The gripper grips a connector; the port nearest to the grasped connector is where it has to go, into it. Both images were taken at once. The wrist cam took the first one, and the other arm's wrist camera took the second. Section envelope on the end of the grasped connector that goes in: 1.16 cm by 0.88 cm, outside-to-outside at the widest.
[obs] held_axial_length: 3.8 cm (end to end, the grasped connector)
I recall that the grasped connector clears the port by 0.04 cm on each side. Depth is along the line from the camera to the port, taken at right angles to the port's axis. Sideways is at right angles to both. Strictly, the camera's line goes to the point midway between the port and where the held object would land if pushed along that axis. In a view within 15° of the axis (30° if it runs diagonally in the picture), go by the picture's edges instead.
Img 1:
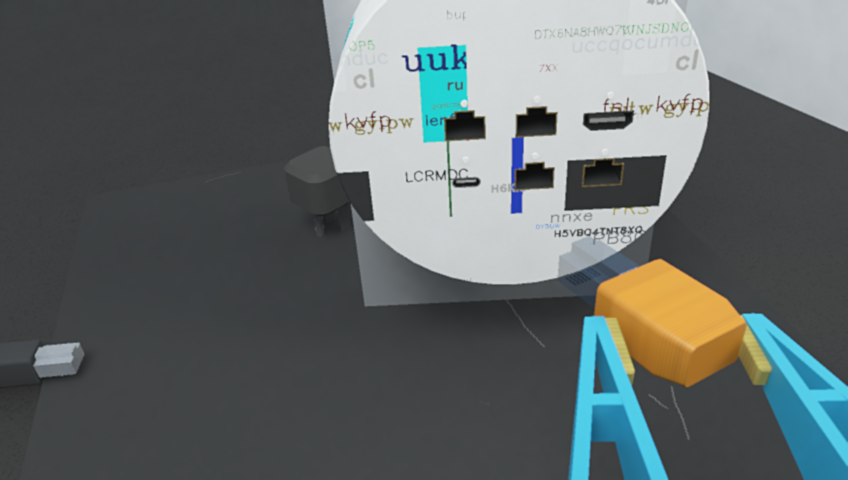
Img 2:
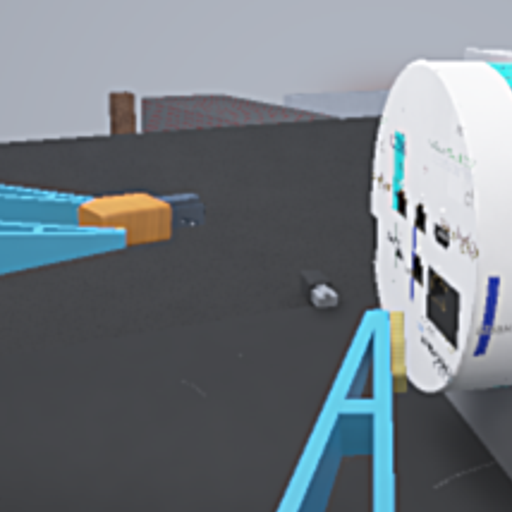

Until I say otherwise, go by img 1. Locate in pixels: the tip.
x=577, y=259
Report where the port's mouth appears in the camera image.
x=536, y=124
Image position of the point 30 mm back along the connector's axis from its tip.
x=682, y=331
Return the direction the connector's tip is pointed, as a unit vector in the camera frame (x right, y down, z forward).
[-0.51, -0.44, 0.74]
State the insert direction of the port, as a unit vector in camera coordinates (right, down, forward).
[-0.01, -0.57, 0.82]
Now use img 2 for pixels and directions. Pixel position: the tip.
x=195, y=210
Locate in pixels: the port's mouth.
x=420, y=219
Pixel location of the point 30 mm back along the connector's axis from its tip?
x=114, y=221
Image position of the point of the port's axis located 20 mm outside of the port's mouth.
x=367, y=221
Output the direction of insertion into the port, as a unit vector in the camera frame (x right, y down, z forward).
[0.96, -0.03, 0.27]
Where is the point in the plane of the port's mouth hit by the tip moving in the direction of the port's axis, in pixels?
x=419, y=204
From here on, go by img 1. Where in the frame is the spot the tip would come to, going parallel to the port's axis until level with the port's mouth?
x=531, y=109
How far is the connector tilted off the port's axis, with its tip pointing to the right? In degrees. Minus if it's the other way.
-30
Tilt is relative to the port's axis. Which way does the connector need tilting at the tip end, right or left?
Right
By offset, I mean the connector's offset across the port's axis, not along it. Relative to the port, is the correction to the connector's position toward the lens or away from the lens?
Away from the lens
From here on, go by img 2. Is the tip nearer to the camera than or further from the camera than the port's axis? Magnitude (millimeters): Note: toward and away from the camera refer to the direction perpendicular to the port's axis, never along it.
0 mm
